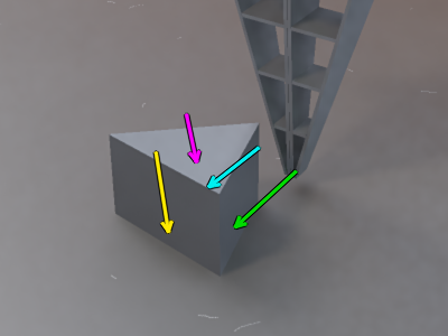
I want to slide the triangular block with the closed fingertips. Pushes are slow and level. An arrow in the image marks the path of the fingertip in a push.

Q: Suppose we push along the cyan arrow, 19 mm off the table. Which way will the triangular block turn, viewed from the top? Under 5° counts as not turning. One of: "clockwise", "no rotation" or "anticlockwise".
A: clockwise
